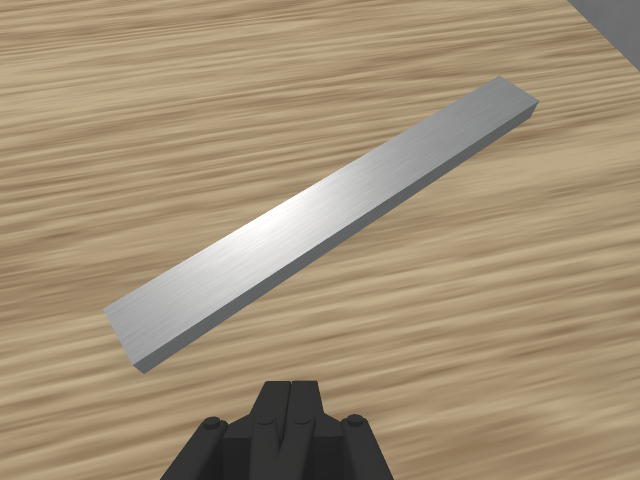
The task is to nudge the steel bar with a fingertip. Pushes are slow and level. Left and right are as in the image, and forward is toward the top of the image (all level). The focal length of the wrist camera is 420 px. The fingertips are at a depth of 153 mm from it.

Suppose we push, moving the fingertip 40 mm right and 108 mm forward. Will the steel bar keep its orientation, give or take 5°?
Yes
